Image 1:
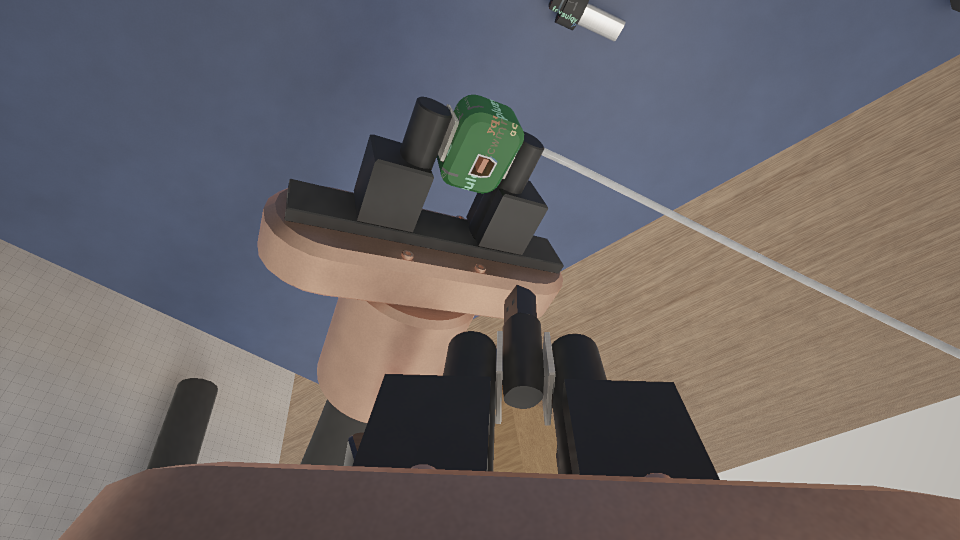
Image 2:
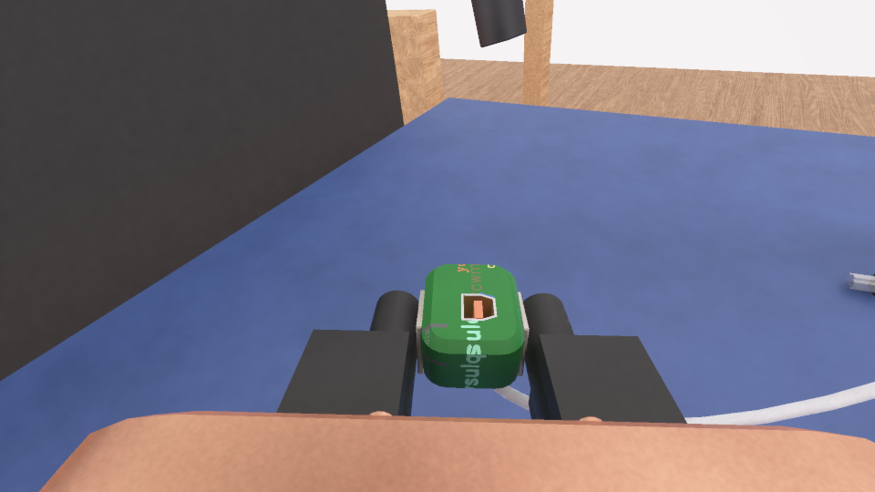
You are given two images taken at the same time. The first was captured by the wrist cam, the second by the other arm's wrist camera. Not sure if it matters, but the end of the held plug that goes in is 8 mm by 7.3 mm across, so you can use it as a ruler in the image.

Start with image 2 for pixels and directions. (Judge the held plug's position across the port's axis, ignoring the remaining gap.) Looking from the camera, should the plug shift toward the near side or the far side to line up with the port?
Far side
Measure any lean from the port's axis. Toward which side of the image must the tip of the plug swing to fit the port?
Left
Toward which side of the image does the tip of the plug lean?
Right
